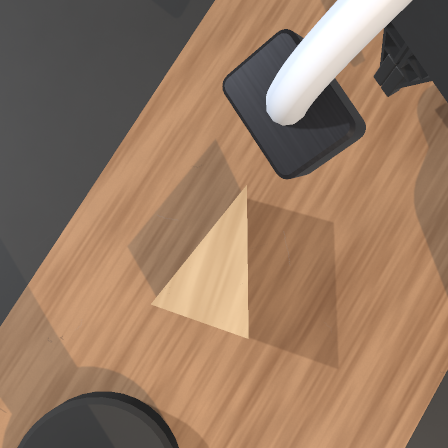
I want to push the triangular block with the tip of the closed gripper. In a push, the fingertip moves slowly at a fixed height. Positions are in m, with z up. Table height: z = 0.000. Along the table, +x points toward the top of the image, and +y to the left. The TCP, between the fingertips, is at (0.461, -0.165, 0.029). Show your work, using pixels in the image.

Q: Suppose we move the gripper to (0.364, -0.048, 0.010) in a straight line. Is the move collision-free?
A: Path of the gripper's tip: (386, 83) to (173, 262)
Height above the table: 0.029 m to 0.010 m
After 0.094 m, a finger hits the triangular block at (244, 192).
Answer: No
